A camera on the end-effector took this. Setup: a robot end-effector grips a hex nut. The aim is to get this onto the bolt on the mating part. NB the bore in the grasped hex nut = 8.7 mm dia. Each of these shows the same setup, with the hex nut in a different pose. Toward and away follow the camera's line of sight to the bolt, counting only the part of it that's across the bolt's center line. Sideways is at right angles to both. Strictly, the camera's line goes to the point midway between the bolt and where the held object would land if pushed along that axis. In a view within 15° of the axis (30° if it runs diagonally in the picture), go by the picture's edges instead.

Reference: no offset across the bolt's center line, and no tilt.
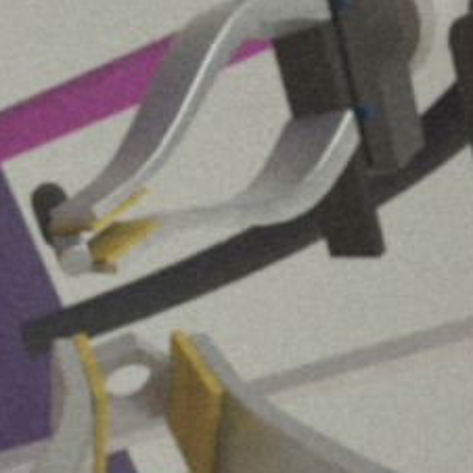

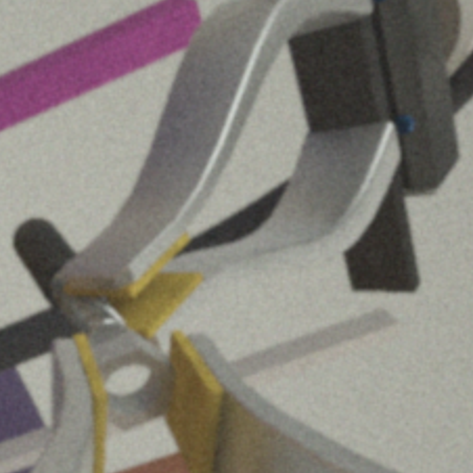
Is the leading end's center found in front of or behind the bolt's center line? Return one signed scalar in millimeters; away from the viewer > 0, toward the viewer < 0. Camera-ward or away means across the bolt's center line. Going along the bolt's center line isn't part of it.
1.3
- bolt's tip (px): [109, 340]
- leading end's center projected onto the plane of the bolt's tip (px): [107, 349]

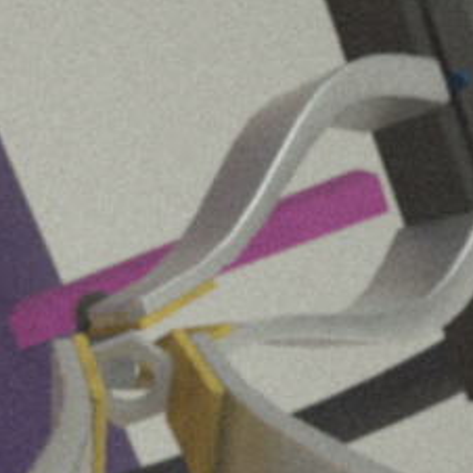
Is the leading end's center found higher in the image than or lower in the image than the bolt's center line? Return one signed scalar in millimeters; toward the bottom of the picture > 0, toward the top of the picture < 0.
-1.1
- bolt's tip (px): [115, 369]
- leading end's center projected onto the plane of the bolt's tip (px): [124, 363]

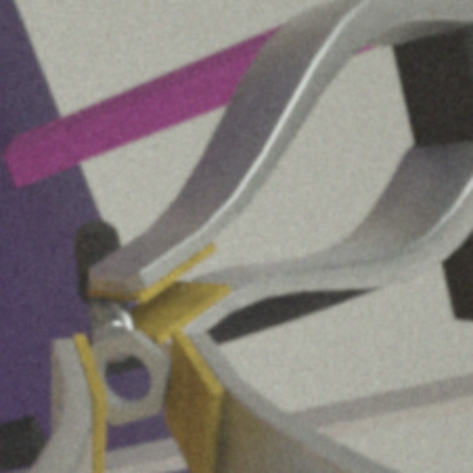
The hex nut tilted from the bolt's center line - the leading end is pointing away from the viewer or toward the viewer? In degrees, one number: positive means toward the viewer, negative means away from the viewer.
-21
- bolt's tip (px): [114, 342]
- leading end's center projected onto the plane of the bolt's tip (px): [123, 341]

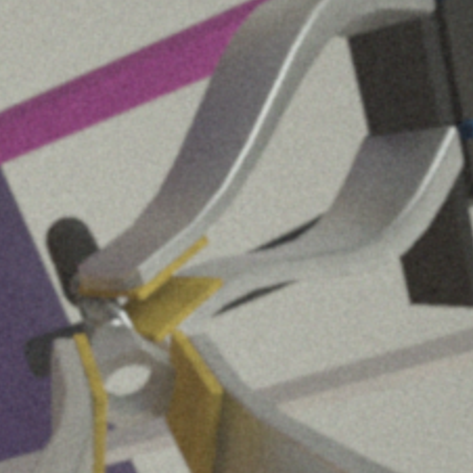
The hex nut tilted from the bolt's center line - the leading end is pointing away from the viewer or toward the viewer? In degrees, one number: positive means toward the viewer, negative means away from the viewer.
0
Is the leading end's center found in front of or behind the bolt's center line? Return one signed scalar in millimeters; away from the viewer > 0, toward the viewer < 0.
1.5
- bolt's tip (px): [114, 342]
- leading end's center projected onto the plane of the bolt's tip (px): [114, 350]

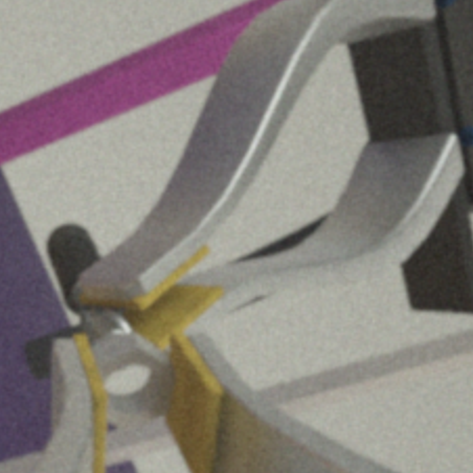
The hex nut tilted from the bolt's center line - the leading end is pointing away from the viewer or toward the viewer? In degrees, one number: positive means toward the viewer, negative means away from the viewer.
0
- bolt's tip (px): [115, 352]
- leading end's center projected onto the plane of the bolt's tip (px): [115, 352]

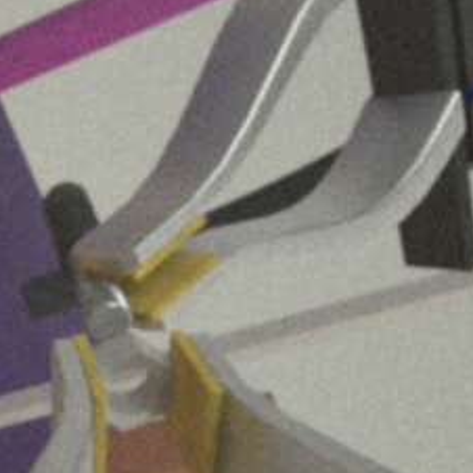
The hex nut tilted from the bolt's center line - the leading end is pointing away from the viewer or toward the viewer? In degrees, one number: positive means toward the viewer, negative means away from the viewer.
0
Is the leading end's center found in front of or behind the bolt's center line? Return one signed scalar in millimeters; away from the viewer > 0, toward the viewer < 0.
2.3
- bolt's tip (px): [110, 322]
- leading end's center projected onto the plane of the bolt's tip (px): [109, 335]

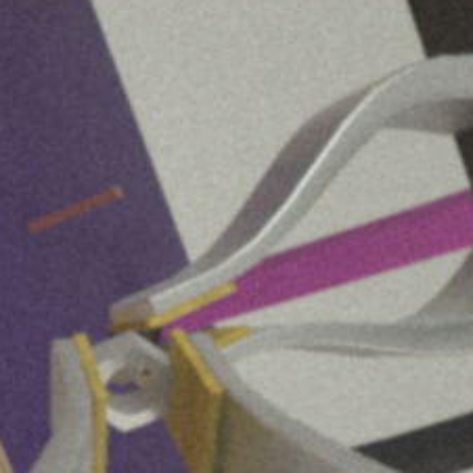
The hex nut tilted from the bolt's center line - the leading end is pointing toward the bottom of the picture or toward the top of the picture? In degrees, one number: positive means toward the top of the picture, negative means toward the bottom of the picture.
12
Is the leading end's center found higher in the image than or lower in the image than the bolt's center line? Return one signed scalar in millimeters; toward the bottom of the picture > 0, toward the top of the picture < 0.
-2.3
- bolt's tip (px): [120, 363]
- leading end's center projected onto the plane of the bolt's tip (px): [131, 352]
